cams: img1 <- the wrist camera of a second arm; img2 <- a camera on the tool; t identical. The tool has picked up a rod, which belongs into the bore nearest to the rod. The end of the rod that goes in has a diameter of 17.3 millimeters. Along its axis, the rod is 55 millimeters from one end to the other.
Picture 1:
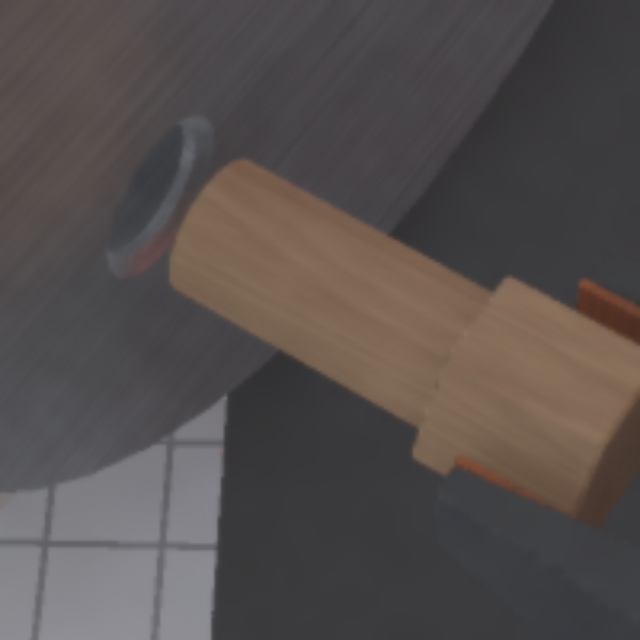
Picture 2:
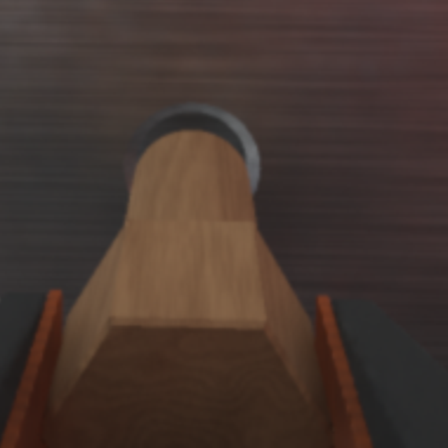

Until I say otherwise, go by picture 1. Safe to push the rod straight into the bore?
Yes. It's lined up and straight, so slide it straight in.
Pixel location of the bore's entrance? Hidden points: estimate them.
[162, 197]
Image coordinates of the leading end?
[212, 225]
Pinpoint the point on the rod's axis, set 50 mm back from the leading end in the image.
[581, 430]
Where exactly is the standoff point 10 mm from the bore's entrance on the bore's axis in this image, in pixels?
[231, 235]
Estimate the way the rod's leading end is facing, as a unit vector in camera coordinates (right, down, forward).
[-0.83, -0.44, 0.35]
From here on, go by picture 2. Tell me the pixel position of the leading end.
[191, 185]
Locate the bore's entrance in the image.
[191, 167]
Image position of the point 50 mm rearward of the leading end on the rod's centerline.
[187, 399]
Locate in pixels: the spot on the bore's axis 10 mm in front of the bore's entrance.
[191, 193]
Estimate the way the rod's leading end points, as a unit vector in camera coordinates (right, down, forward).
[0.03, -0.22, 0.98]
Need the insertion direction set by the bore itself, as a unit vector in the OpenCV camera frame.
[0.03, -0.22, 0.98]
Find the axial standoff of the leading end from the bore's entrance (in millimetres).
7 mm
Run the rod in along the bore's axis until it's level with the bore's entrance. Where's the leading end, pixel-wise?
[191, 167]
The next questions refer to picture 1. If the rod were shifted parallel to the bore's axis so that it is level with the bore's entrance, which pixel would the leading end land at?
[162, 197]
